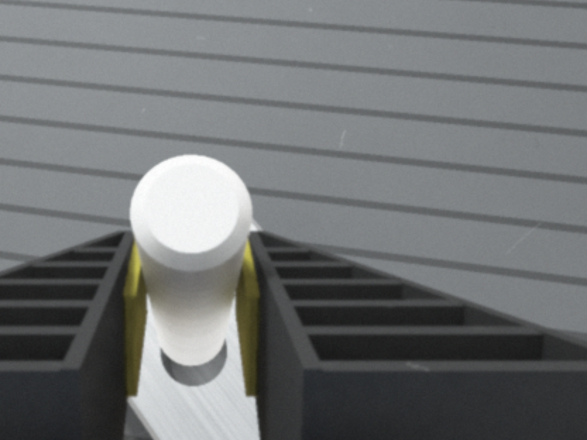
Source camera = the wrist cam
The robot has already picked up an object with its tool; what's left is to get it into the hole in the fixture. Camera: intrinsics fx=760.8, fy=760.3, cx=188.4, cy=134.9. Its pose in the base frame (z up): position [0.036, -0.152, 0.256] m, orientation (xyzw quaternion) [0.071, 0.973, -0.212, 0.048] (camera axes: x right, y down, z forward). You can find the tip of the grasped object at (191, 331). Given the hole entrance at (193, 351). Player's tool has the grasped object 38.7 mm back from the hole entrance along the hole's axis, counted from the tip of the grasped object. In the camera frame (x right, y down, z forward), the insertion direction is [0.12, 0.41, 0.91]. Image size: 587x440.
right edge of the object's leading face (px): (217, 331)
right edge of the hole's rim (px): (227, 350)
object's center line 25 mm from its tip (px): (191, 311)
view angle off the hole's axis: 11 degrees
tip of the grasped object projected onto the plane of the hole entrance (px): (207, 354)
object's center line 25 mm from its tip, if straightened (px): (177, 312)
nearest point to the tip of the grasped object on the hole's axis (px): (175, 327)
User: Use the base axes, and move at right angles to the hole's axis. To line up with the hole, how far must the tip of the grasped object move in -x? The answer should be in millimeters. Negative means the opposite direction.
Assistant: -3.9
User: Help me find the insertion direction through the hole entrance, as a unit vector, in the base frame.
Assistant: [0.00, 0.00, -1.00]
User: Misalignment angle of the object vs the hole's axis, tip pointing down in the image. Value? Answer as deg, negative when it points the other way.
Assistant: 0
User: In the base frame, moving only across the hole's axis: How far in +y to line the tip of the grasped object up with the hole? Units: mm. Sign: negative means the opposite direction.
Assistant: -1.5
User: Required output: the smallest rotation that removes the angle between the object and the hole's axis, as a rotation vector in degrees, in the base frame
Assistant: [1, 7, 0]
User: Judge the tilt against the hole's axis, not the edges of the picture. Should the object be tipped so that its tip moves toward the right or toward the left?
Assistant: Its tip should move toward the right.
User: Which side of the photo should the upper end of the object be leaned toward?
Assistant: The left.
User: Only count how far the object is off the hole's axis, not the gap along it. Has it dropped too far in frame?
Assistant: Yes
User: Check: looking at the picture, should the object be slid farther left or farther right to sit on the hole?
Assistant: Farther left
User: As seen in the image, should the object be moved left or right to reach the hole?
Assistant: Left
